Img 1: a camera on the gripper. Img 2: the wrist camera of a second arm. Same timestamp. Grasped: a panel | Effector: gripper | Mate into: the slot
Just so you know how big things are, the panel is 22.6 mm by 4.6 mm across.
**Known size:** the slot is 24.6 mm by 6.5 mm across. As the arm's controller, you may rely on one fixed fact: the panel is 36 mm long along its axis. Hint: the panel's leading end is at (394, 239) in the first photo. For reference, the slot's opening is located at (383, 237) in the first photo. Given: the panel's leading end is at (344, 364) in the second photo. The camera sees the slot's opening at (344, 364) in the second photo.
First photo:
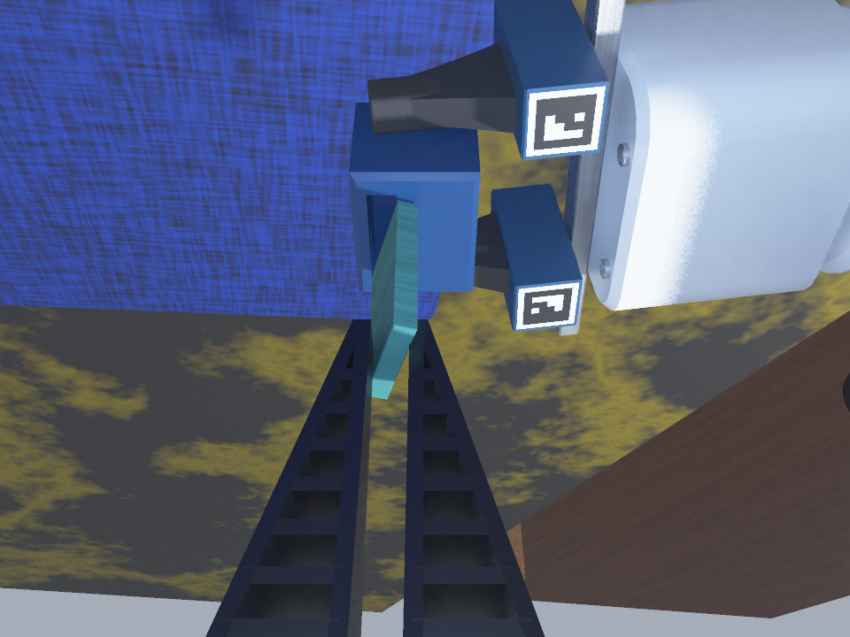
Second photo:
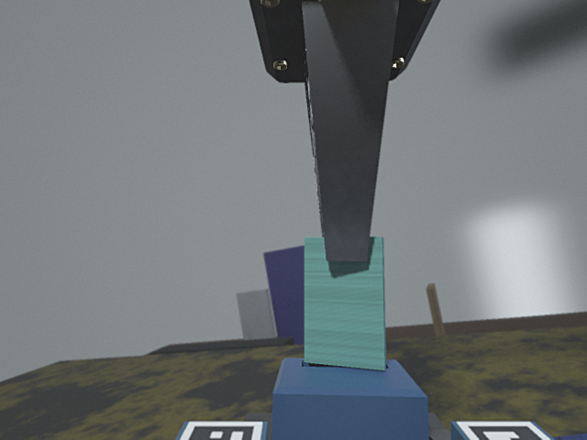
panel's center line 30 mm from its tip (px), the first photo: (390, 340)
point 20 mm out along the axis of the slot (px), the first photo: (380, 302)
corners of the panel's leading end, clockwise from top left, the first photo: (397, 199), (418, 204), (391, 276), (372, 272)
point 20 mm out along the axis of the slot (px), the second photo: (343, 294)
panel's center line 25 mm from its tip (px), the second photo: (343, 275)
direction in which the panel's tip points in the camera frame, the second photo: [0.00, 0.99, -0.10]
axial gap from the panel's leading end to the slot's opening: 1 mm
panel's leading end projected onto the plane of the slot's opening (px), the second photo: (344, 366)
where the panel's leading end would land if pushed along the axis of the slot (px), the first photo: (394, 237)
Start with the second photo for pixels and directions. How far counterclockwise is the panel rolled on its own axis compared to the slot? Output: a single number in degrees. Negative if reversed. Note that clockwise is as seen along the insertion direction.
-16.3
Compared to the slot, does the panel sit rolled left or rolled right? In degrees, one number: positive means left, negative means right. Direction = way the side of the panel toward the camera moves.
16.3
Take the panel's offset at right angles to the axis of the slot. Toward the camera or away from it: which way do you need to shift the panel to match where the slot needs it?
Away
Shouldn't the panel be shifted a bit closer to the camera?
No
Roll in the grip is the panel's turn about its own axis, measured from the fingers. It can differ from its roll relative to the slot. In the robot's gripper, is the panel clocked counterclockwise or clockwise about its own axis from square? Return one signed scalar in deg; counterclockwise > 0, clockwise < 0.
-16.3
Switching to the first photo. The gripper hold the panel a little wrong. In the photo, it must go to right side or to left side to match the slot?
Left side
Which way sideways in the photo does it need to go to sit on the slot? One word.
left
